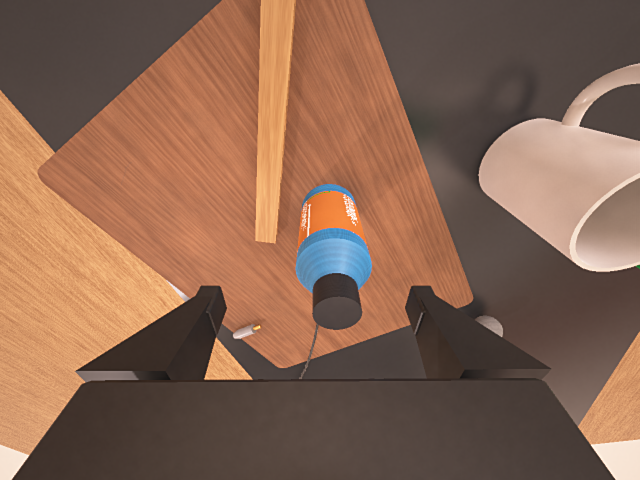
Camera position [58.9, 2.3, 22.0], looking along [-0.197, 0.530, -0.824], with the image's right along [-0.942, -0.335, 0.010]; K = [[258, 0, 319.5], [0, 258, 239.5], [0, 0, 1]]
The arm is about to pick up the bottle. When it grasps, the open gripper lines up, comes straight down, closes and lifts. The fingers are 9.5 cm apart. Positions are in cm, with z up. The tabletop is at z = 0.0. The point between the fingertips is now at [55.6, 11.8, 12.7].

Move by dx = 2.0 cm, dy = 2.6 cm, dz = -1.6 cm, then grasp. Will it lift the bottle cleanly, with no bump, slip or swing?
No

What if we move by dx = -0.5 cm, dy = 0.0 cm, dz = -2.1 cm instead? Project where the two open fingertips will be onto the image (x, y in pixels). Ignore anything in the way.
[243, 272] and [404, 272]

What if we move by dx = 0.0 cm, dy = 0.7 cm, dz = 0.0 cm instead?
[222, 306] and [400, 306]

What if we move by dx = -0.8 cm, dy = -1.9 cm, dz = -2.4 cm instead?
[255, 247] and [424, 247]

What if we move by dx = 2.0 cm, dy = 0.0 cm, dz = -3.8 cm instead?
[209, 244] and [362, 245]
